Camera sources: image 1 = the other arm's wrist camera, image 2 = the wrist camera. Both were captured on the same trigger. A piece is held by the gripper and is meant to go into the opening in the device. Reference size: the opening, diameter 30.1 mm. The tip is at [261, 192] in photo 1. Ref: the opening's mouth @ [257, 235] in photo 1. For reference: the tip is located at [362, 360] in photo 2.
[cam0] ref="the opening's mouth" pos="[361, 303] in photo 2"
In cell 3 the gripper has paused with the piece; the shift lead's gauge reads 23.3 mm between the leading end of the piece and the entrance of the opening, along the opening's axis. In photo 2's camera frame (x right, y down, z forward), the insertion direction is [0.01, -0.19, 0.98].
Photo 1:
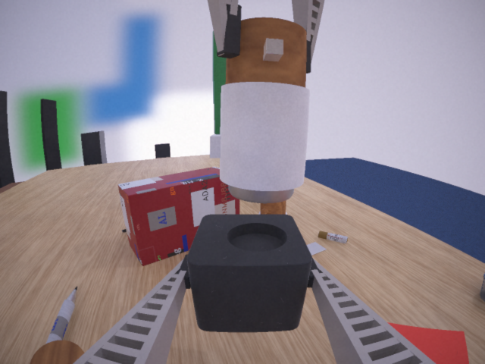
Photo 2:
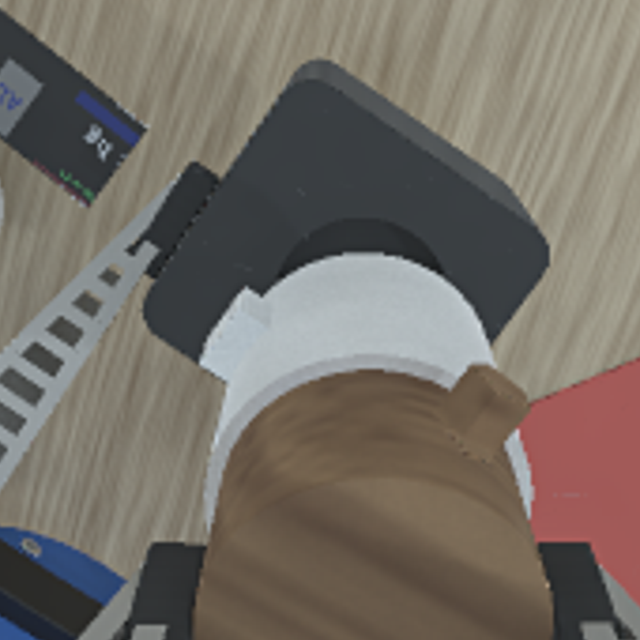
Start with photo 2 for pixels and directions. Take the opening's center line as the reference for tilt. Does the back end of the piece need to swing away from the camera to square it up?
No

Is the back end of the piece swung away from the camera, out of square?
Yes

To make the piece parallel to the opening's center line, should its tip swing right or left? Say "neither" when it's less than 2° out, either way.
neither

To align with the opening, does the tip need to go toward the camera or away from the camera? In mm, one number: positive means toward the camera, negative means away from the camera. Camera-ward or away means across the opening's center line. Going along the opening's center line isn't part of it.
2.0
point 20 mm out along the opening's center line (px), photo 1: [258, 197]
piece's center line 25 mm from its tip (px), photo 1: [263, 137]
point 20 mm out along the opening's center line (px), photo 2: [361, 340]
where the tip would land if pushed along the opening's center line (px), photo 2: [361, 314]
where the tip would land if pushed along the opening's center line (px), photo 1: [259, 237]
